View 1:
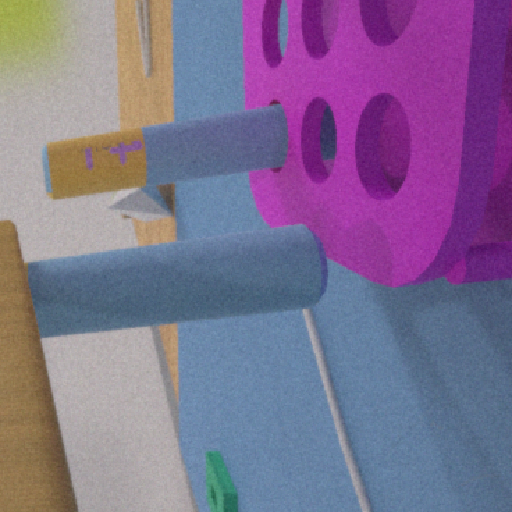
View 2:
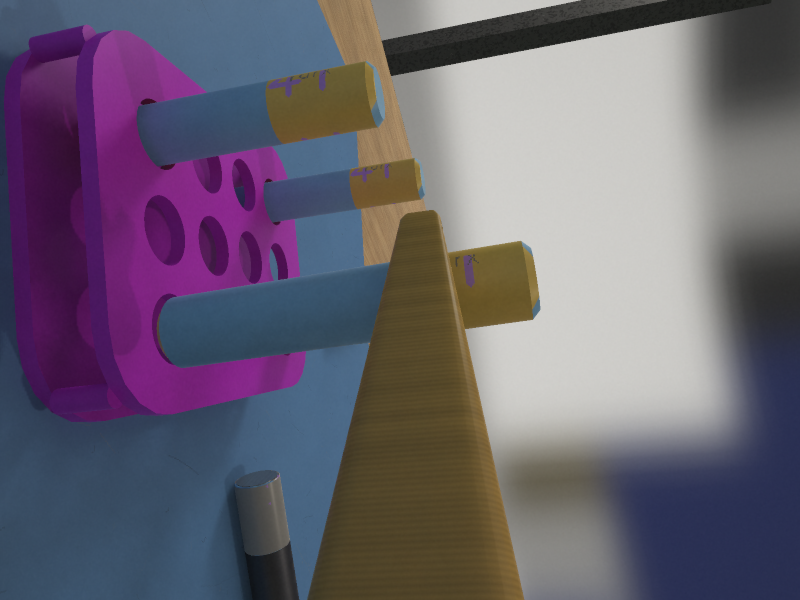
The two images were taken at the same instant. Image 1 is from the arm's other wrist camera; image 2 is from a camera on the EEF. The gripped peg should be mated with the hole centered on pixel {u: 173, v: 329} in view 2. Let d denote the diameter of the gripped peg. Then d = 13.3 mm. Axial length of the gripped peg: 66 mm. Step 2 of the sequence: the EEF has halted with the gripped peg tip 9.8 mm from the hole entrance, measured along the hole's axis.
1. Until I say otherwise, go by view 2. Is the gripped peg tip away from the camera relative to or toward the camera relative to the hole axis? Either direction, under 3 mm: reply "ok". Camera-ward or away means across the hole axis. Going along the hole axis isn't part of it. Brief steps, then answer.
View 2: leading end at [173, 333], hole at [173, 329]
View 1: leading end at [313, 265], hole at [380, 148]
Let g be the gap along the axis, d the offset away from view 2's camera, and s the offset downward in view 2
s ≈ 0.8 mm
In view 2 it looks 0.0 mm out along the axis: 0.86 g + 0.52 d = 0.0
In view 1 it looks 16.3 mm across the axis (down is positive): -1.0 d + 0.05 s = 16.3
Solving: g = 9.8 mm, d = -16.3 mm
Answer: Toward
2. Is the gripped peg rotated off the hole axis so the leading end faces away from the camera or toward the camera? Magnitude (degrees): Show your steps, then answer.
If it were straight, the gripped peg would be seen about 59° from end-on
It's seen about 58° from end-on
Its rear end leans 59 - 58 = 1° toward the camera, so its leading end points away from the camera
Answer: Away, 1°
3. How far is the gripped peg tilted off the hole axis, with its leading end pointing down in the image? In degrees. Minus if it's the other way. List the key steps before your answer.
Leading end at [173, 333]
50 mm back along its center line: [437, 293]
If it were straight, that would be at [439, 300]
The difference has a component of 7.0 px up in the image
At about 5.83 px/mm, that's 7.0 / 5.83 = 1.2 mm
Its rear end leans asin(1.2 / 50) = 1° that way, so its leading end points down in the image
Answer: 1
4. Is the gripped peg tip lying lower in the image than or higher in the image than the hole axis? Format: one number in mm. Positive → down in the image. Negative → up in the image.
0.8
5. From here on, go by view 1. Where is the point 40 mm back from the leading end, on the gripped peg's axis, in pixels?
[57, 297]
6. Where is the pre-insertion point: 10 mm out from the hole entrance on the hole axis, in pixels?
[307, 158]
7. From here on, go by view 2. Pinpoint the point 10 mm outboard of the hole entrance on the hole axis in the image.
[216, 323]
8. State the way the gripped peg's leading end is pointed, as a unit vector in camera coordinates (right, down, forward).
[-0.97, 0.15, 0.18]
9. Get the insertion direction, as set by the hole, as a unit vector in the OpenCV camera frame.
[-0.98, 0.12, 0.17]
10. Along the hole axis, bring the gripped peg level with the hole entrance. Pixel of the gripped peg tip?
[126, 339]
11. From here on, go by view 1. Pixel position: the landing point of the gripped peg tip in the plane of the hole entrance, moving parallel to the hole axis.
[383, 256]
